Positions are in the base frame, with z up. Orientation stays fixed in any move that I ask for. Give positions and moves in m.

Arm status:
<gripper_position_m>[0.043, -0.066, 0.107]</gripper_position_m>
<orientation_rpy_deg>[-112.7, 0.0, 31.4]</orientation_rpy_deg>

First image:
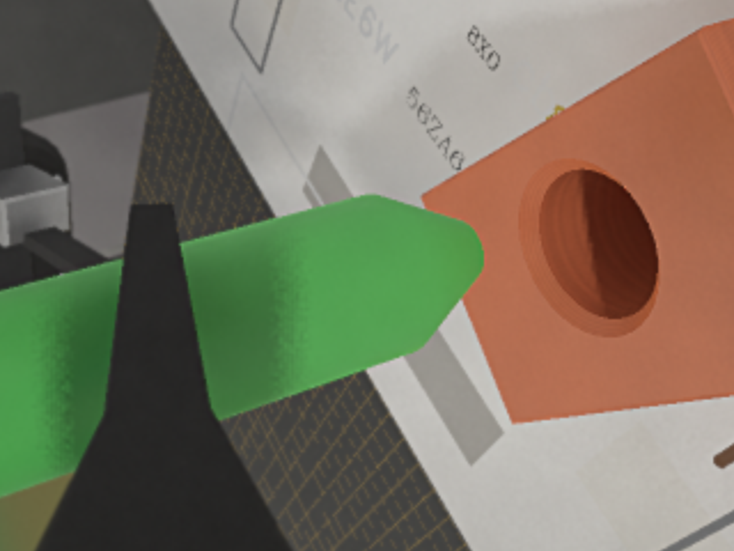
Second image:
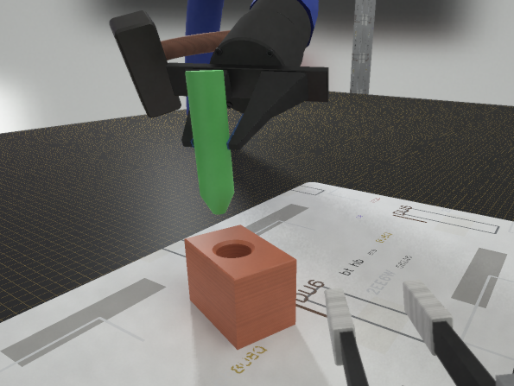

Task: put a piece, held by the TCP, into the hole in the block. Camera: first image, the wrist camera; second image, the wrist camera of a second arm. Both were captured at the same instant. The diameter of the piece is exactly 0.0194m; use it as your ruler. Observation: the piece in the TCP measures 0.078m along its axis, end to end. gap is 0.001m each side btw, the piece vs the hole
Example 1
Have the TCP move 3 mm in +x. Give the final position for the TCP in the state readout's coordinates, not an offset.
[0.046, -0.066, 0.107]
